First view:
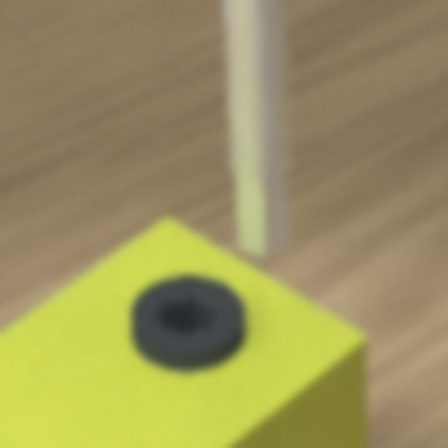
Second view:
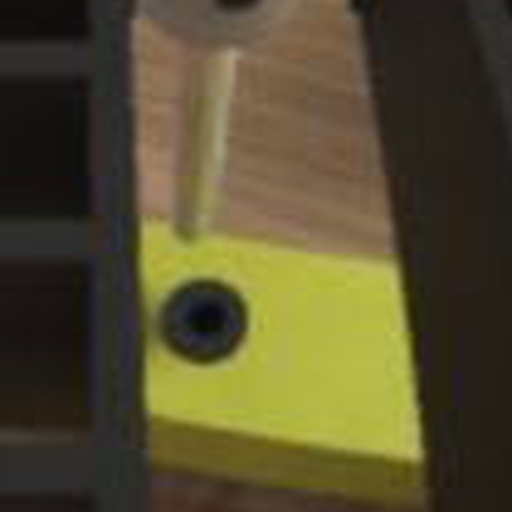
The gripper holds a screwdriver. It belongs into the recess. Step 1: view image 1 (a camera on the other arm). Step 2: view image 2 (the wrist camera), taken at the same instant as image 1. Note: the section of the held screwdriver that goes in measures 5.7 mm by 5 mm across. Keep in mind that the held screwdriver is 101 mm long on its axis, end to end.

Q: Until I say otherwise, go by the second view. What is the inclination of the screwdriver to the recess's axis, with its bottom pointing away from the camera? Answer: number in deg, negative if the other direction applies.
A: -0.4
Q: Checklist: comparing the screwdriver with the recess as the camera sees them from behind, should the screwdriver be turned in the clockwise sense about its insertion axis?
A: Yes
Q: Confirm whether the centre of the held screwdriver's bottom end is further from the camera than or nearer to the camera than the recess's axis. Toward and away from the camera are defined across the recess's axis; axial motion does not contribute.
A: Further
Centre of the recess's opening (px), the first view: [187, 312]
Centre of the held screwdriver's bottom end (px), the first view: [263, 241]
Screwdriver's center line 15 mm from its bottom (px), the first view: [259, 122]
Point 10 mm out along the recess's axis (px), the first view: [182, 239]
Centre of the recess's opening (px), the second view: [205, 317]
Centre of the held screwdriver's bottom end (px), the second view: [191, 229]
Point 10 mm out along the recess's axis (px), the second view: [209, 288]
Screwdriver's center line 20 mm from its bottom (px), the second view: [199, 153]
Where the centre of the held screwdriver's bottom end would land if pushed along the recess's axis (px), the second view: [187, 265]
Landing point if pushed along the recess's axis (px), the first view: [267, 324]
